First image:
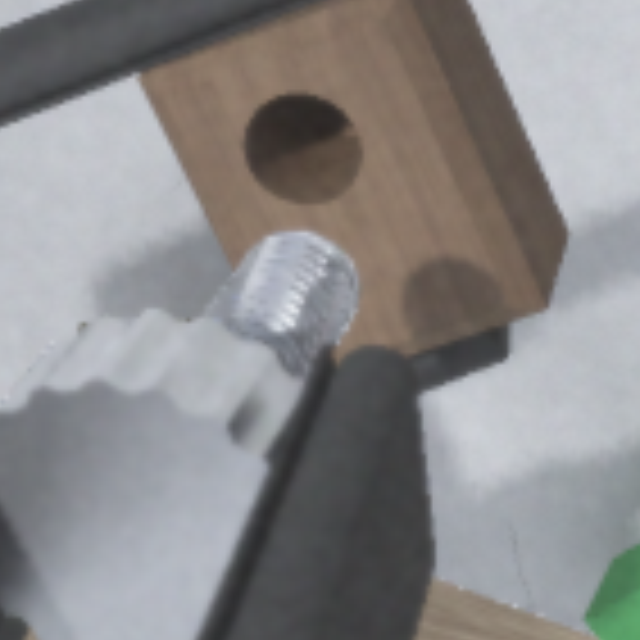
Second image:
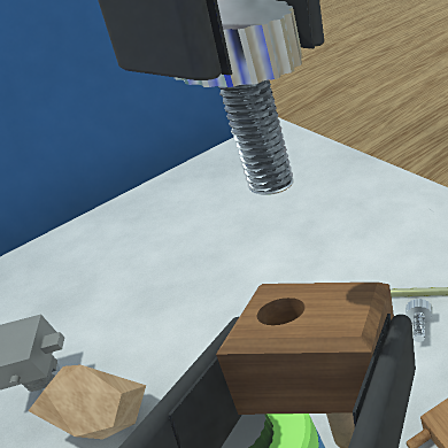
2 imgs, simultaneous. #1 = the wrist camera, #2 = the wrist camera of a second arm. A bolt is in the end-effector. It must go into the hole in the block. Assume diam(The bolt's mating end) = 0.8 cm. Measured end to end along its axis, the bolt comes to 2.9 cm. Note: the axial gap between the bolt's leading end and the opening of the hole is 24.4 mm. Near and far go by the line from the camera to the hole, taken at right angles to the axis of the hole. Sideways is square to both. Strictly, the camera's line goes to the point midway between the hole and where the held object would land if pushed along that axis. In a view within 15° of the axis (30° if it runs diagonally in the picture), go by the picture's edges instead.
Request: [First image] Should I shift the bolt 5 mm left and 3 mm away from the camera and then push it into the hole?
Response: No. Swing the bolt's tail end 3° right and 6° toward the camera, pivoting on its tip. Then make that move, and guide it straight in.
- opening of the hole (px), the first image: (303, 149)
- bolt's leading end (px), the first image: (303, 282)
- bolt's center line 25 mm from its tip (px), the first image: (158, 495)
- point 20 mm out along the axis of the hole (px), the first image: (235, 254)
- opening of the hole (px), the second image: (281, 311)
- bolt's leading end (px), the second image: (271, 184)
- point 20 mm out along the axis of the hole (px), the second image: (256, 219)
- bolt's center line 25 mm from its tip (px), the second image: (232, 40)
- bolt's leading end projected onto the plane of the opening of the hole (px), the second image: (298, 295)
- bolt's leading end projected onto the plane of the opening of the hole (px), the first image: (376, 150)
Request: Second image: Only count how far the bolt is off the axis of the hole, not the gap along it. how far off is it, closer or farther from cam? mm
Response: farther, 4 mm
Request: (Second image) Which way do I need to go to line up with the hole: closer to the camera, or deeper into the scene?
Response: Closer to the camera.
